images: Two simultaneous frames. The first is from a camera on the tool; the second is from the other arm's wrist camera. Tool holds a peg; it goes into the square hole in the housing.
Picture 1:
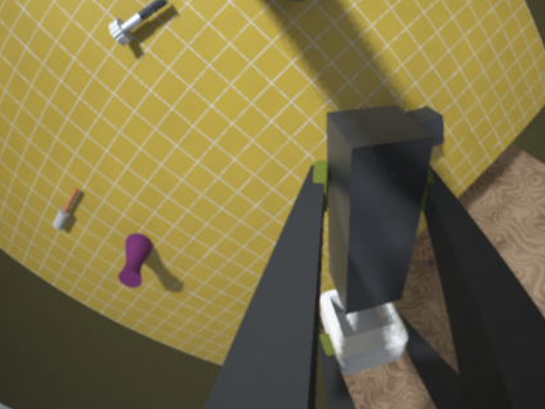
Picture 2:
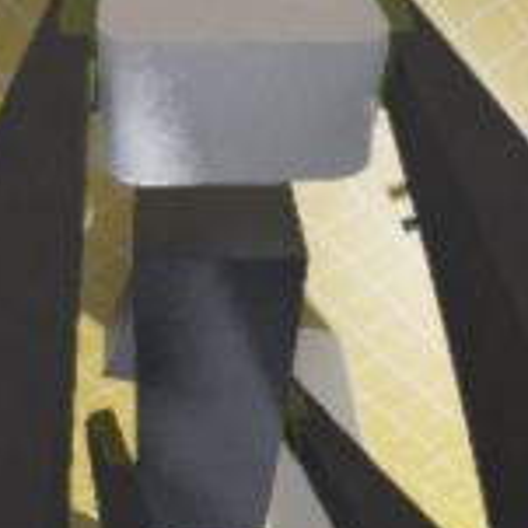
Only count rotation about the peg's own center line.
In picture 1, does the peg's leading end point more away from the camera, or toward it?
Away

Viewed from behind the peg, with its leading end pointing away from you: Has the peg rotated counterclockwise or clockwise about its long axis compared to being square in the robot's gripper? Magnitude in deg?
Counterclockwise, 17°

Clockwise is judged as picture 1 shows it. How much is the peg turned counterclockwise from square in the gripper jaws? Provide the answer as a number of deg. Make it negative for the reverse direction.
17

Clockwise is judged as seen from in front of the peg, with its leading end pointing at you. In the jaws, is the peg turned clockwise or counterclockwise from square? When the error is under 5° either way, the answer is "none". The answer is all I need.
Clockwise
